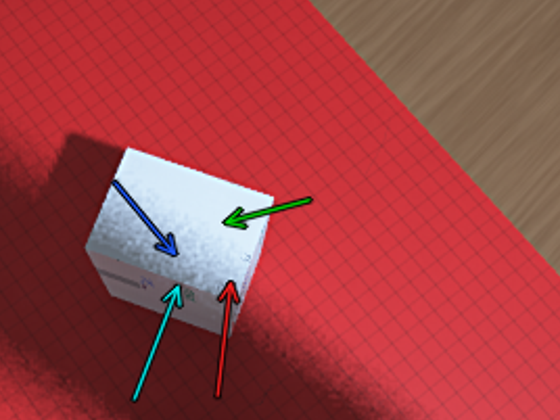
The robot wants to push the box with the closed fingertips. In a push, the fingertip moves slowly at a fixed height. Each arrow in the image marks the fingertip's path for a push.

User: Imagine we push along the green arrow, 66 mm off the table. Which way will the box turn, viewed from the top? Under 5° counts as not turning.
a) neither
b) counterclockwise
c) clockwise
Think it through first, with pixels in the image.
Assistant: The push goes from (309, 200) to (226, 222).
In the image, it goes mostly left.
The center of mass is at (183, 251). Projected to the push's height, it's at (181, 234).
The push's line passes through the center of mass.
Pushing left, through the center of mass, slides it with almost no turn.
Answer: a
